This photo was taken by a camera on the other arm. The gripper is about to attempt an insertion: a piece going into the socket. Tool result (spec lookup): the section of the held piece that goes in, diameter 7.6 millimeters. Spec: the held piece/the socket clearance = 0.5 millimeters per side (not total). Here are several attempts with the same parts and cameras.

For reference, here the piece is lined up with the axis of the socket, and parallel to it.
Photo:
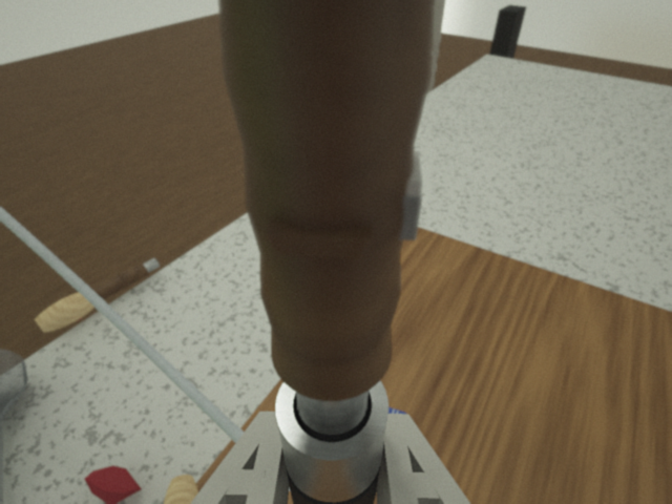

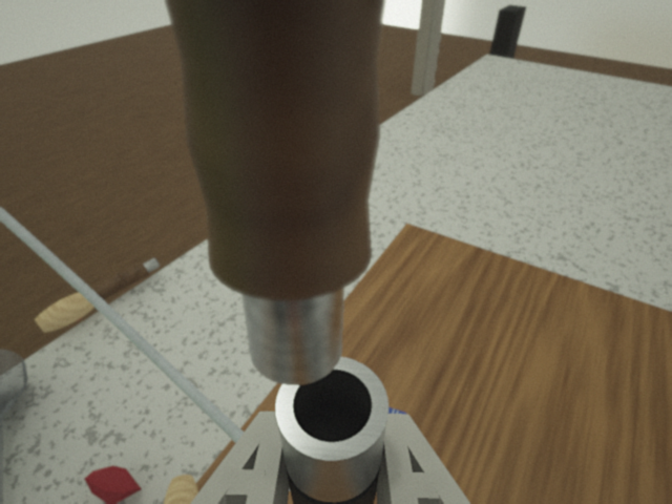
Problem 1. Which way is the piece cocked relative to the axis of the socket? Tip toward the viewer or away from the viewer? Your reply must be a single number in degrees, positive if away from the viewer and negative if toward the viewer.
-7
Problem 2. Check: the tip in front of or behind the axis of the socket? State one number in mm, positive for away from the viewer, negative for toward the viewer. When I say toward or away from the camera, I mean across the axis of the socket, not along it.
-2.6
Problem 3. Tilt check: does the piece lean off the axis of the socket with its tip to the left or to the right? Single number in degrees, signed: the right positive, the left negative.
-1
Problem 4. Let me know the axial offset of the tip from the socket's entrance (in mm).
13.4 mm

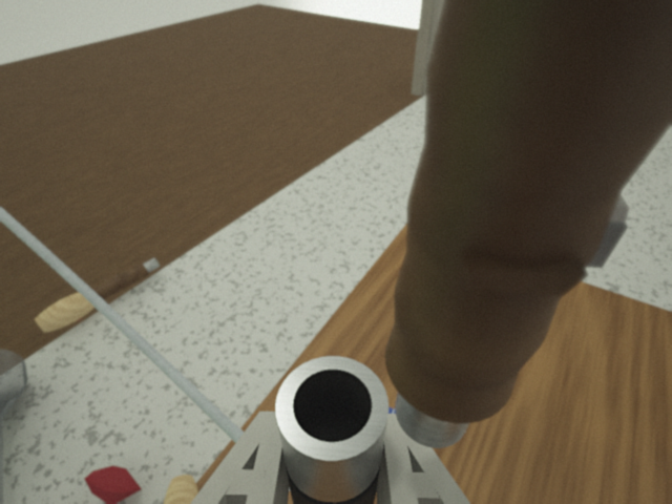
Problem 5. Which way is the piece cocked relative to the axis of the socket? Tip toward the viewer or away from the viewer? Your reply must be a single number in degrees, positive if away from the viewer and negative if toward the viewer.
+3
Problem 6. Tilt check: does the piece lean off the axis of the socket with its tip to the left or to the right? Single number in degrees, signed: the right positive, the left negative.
-1
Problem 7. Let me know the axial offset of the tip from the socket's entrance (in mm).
0.8 mm

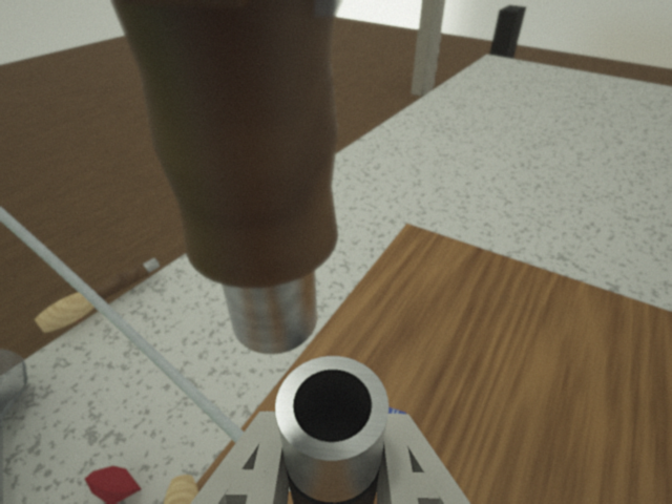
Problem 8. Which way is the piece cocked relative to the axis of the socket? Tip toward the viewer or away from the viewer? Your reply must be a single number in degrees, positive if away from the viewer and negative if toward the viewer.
0
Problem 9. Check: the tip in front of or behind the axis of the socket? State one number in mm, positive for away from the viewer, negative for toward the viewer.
+1.3
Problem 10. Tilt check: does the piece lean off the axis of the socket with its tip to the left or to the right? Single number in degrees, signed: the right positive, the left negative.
0
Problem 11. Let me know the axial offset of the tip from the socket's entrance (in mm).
12.8 mm

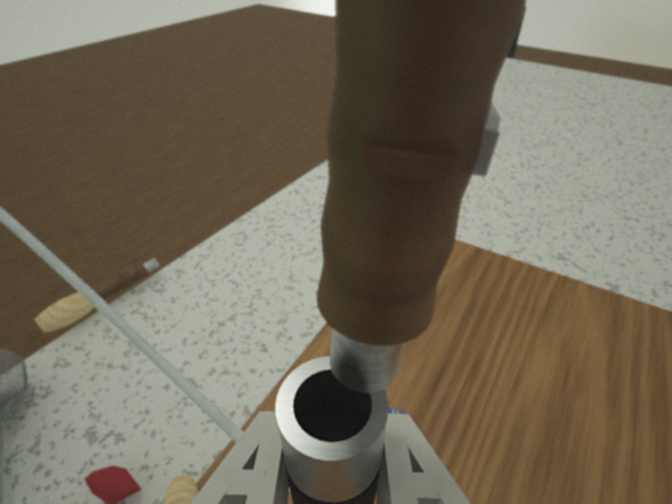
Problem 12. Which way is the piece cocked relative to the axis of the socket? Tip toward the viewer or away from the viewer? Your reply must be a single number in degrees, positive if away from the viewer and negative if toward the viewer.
-3
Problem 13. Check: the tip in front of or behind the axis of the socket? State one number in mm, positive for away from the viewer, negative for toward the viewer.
+3.3
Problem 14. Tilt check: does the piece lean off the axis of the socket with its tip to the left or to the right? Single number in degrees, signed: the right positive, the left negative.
-4
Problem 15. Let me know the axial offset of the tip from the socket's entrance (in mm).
2.6 mm

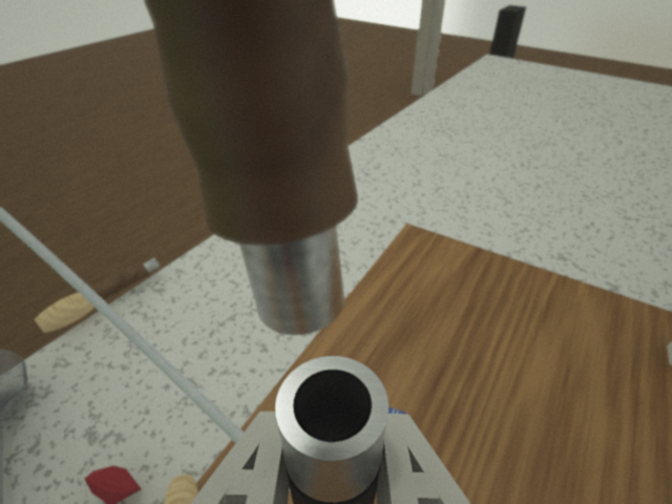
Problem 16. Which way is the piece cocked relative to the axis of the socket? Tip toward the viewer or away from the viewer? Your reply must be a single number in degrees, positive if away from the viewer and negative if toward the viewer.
-7
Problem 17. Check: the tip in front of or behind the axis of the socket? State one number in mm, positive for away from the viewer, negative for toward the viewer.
+0.9
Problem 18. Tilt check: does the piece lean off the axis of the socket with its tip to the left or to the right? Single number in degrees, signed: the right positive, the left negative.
+5
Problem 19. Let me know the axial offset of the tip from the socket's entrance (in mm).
14.9 mm

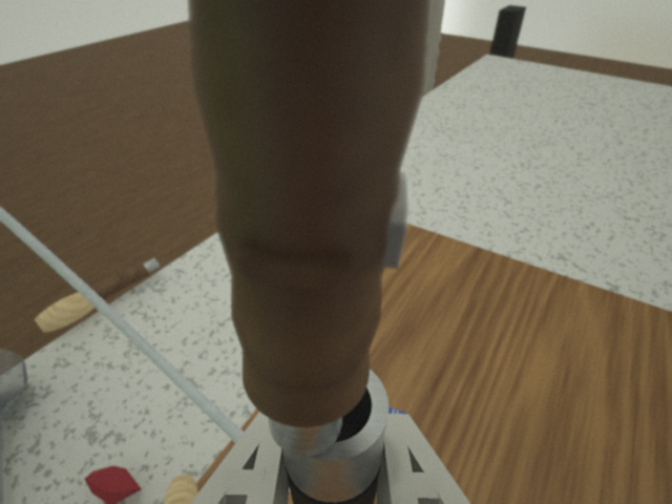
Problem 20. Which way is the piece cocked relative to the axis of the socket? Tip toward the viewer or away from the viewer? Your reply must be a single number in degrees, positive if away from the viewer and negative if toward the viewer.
+1
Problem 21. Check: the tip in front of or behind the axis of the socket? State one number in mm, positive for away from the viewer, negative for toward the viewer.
-2.0
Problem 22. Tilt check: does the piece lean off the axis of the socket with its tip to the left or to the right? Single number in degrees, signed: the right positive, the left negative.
-3
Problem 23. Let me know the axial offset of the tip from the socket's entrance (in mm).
0.4 mm

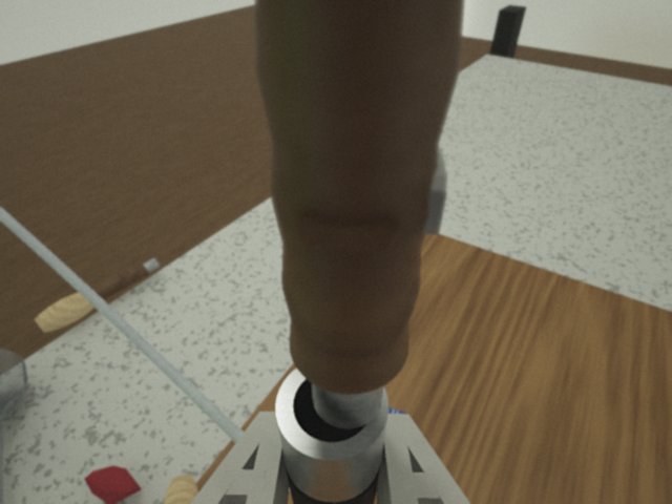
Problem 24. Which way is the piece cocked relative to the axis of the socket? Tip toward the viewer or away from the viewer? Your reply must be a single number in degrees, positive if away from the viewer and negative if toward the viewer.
0
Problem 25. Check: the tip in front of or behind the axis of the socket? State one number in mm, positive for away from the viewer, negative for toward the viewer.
+0.7
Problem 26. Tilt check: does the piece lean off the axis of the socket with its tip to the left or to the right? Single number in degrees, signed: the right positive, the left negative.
0
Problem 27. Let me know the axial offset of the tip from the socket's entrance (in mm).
0.1 mm
